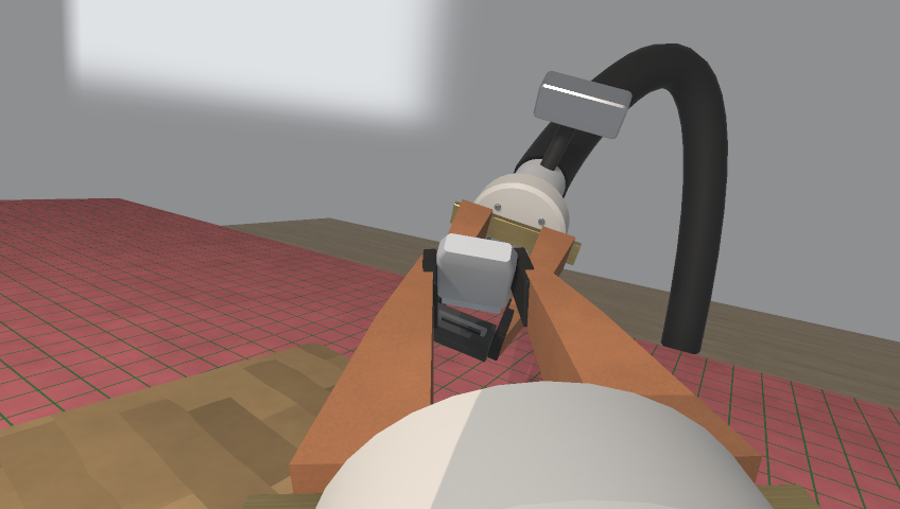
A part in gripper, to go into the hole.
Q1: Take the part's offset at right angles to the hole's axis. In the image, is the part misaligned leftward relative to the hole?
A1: No
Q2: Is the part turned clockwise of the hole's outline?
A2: No.
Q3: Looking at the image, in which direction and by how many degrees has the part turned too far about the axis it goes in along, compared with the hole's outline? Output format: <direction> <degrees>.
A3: counterclockwise 12
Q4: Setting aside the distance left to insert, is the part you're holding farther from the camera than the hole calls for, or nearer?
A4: Nearer
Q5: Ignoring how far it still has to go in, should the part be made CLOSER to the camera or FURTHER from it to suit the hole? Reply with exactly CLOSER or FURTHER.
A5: FURTHER
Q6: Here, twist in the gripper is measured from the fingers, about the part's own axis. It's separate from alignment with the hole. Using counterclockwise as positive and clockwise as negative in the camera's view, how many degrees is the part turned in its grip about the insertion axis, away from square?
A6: -13°
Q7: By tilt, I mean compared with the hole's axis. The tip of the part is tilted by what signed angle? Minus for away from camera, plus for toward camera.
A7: -2°
